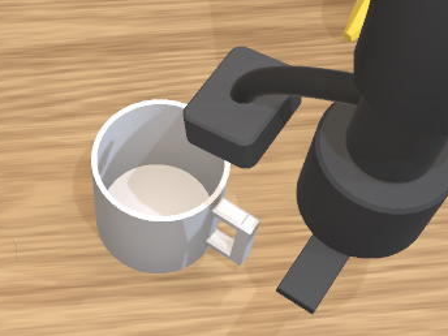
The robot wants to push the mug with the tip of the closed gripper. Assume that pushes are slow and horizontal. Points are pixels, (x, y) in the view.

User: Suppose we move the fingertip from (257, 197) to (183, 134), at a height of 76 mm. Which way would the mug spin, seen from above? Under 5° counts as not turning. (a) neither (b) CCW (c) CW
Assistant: b
